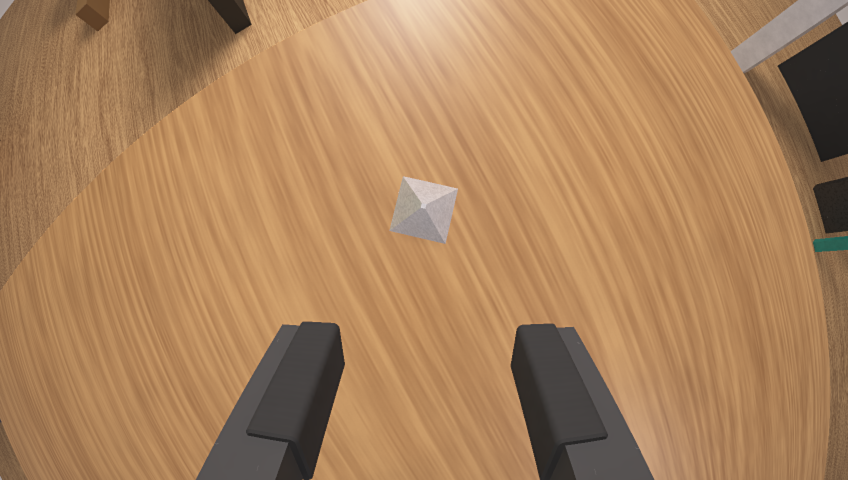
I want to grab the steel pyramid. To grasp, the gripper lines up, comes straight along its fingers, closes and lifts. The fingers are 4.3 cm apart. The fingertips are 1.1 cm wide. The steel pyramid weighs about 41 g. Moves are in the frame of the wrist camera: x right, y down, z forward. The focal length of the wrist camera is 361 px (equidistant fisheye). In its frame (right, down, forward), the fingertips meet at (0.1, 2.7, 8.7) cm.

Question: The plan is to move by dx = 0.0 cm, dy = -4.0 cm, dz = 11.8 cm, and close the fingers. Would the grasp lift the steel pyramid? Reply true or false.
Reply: false

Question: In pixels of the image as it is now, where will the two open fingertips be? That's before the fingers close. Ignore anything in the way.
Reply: (388, 216) and (463, 216)

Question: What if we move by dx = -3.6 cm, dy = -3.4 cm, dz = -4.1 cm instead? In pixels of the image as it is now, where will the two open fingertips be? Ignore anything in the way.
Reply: (103, 199) and (320, 187)

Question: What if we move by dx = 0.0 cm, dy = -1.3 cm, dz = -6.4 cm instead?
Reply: (176, 410) and (690, 411)
